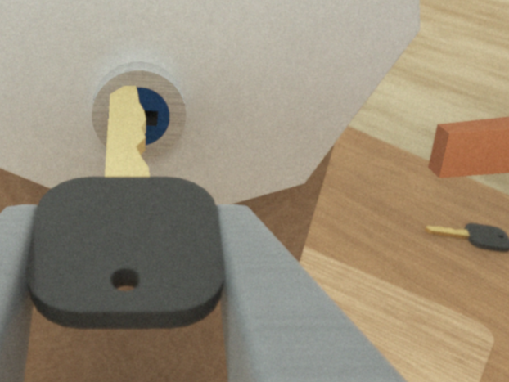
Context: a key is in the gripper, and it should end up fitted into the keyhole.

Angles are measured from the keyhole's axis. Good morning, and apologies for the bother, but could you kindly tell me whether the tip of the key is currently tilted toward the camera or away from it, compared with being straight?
Toward
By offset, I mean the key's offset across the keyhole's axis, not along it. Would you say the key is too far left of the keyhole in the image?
Yes
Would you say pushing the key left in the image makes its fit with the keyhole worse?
Yes
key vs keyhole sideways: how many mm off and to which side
2 mm, left
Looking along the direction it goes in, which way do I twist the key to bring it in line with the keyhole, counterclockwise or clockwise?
Twist it 4° clockwise.
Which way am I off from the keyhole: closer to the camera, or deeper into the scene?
Closer to the camera.
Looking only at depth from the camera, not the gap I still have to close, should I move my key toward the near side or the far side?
Toward the far side.
